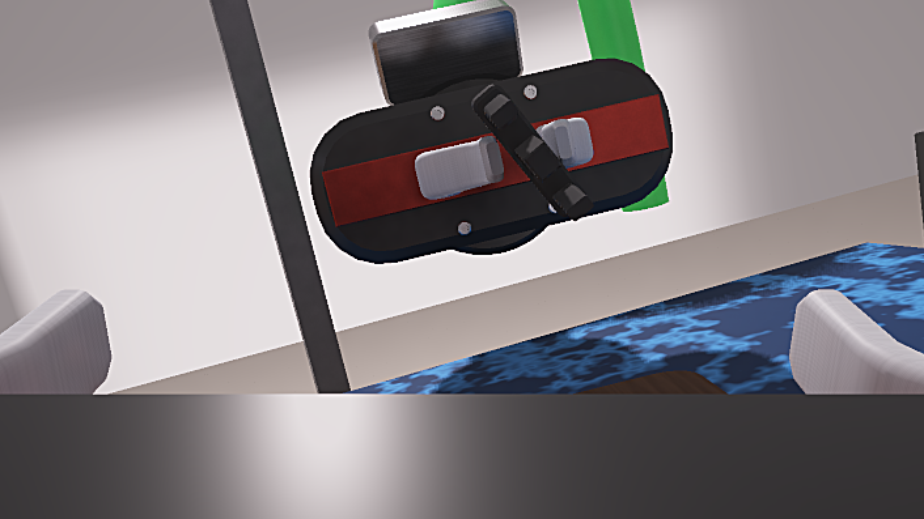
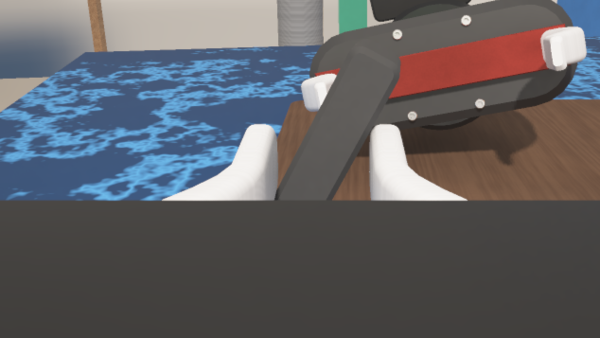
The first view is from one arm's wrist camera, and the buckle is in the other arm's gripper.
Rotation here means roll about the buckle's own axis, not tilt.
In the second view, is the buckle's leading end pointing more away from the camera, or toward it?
Away

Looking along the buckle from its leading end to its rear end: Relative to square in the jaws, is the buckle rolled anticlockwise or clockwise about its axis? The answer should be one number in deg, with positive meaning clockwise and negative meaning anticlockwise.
-28
